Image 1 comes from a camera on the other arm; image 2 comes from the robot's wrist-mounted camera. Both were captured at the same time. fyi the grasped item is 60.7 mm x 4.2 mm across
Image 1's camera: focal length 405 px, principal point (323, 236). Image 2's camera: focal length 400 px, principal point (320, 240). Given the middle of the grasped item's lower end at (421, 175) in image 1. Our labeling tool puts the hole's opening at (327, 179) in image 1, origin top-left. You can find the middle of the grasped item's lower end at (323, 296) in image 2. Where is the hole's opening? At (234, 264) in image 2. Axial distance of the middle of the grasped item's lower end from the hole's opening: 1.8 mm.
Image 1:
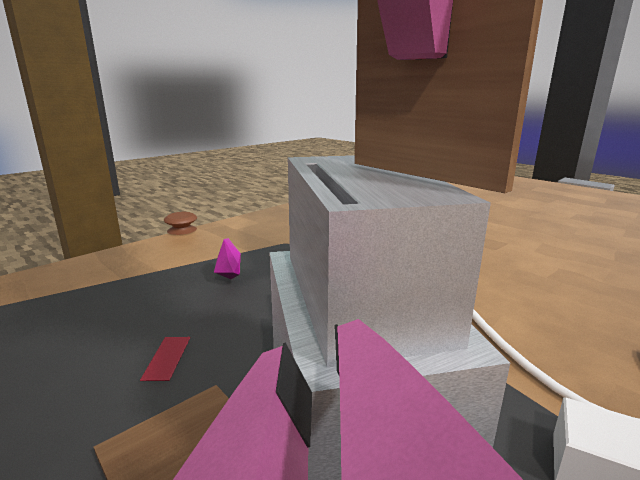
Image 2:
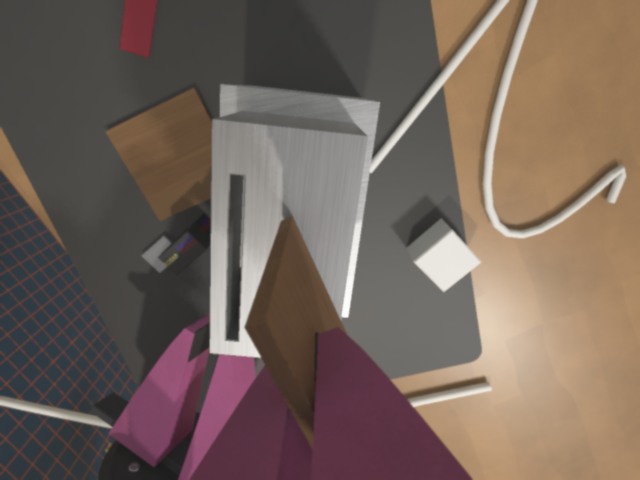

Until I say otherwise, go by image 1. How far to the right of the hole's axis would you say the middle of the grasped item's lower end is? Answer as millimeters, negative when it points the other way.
32
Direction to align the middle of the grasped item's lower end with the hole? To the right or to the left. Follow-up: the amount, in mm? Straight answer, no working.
Left, 32 mm
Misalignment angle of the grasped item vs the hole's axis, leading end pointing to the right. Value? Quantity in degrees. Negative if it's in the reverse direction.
1
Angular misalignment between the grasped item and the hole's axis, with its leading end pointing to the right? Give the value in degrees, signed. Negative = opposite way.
1
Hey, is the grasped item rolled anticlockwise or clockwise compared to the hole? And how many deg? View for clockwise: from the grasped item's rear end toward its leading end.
Anticlockwise, 29°
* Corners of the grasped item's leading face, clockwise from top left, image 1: (354, 164), (361, 162), (511, 191), (505, 193)
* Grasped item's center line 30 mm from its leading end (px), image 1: (429, 81)
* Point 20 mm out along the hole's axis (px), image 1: (328, 119)
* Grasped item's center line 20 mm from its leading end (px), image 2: (322, 328)
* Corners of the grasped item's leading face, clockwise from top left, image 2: (281, 220), (292, 215), (360, 362), (349, 365)
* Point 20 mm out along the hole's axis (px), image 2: (220, 292)
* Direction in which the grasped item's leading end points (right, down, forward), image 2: [0.02, -0.35, 0.93]
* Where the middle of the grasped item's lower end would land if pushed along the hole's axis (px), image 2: (323, 293)
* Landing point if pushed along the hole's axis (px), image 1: (421, 180)
